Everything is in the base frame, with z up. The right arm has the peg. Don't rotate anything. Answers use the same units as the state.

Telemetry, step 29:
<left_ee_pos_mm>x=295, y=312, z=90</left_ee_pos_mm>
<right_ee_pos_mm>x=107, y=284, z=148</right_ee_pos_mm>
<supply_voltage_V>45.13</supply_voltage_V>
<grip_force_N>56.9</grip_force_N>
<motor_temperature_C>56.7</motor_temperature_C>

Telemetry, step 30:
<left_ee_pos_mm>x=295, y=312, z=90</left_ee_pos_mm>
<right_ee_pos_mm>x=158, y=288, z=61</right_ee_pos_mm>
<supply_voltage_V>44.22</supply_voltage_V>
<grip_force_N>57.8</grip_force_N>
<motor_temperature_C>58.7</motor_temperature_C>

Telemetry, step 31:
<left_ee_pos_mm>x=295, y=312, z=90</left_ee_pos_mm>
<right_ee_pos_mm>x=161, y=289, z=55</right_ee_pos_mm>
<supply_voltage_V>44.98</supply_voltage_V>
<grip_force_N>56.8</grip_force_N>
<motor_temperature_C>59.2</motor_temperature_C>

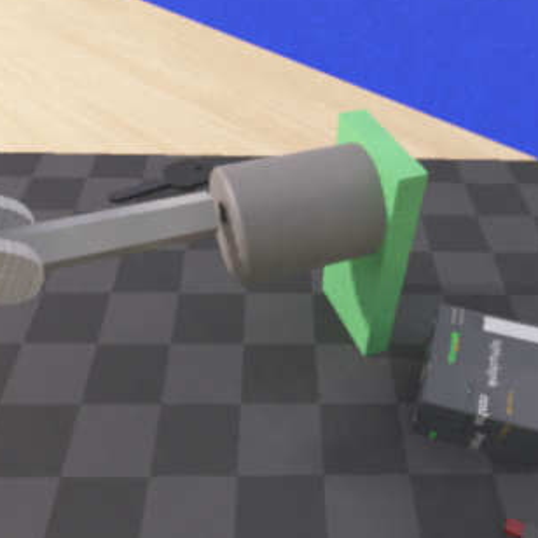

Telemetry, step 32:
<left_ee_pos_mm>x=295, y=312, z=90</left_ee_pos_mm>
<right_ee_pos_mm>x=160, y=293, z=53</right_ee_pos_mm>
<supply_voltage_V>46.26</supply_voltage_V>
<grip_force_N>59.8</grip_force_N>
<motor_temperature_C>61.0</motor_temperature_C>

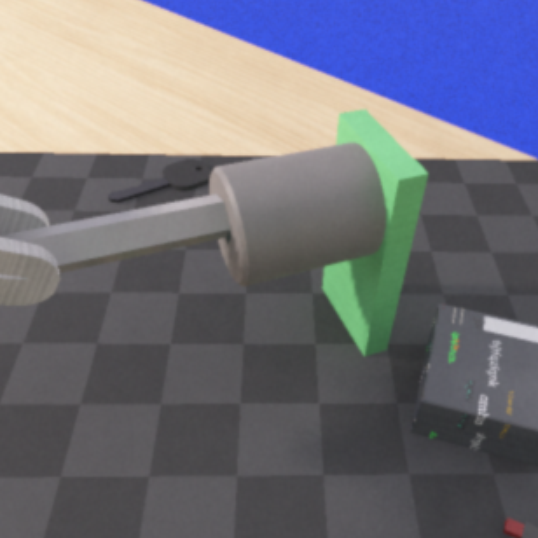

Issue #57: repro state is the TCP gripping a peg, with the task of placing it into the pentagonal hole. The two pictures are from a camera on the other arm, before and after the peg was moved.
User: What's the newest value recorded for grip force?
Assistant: 59.8 N
